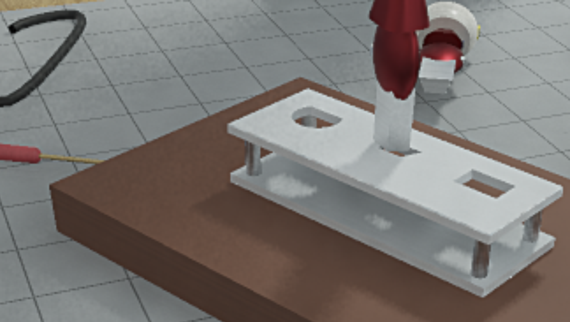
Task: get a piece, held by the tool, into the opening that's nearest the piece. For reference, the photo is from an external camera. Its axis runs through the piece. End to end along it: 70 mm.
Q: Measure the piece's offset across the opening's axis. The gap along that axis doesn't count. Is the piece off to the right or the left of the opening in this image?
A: The left
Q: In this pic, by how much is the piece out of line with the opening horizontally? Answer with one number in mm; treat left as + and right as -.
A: +3 mm
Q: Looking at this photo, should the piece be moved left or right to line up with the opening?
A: It should be moved right.
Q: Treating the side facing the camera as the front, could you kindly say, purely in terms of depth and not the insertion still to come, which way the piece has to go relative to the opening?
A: Toward the front
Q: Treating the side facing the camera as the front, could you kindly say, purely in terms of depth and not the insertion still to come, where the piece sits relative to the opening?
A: Behind it
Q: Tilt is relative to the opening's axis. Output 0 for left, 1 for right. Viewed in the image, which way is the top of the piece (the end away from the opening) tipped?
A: 1
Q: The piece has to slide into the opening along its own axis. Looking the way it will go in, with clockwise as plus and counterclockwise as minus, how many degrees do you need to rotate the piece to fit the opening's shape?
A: -19°
